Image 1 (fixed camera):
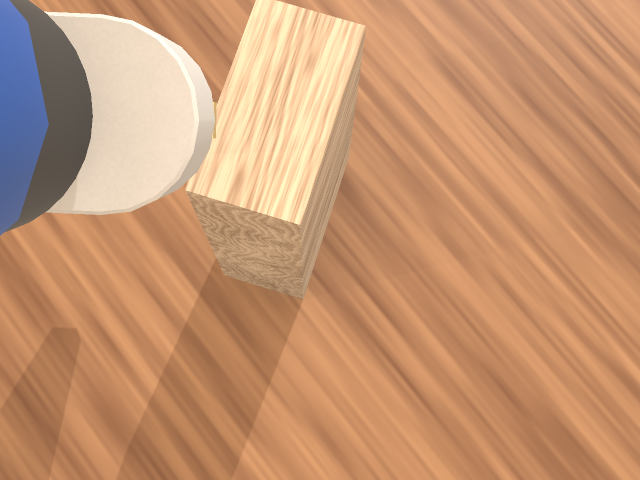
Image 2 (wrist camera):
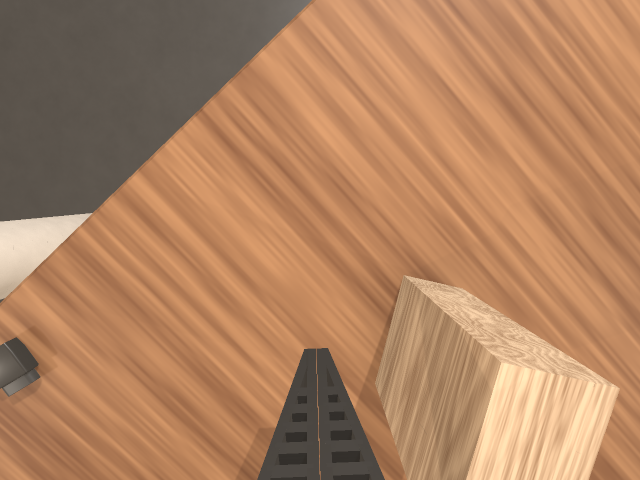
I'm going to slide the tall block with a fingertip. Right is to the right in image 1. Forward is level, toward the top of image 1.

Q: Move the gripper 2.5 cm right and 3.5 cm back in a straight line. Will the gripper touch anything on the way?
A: Yes.
